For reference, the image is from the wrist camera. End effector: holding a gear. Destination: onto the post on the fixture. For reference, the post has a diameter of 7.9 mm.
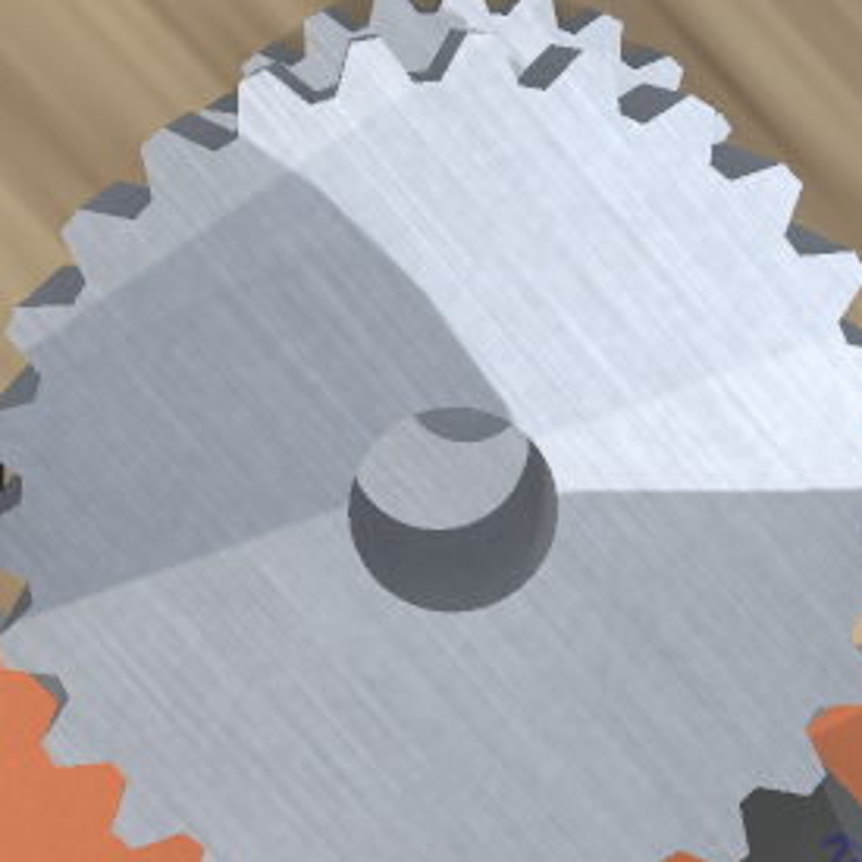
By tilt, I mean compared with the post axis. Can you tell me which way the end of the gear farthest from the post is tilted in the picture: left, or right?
Right

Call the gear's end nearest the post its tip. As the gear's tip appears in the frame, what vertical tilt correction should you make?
Tip tilted up

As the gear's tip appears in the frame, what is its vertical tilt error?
Tip tilted down

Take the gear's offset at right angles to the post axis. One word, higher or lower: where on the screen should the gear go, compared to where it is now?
higher

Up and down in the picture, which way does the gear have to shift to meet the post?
Up

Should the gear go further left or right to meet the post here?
right

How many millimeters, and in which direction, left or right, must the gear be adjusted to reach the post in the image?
1.7 mm, right
